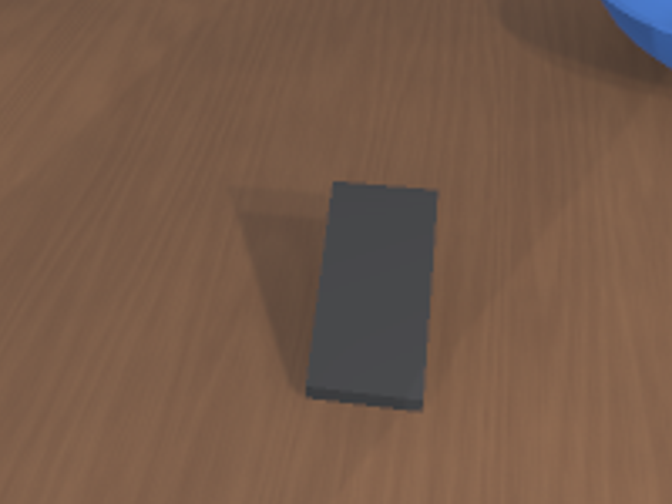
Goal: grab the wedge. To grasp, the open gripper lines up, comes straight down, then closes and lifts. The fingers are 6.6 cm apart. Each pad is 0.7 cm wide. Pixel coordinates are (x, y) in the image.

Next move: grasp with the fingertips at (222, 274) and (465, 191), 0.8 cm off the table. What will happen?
A finger catches its edge, and pushes it aside.
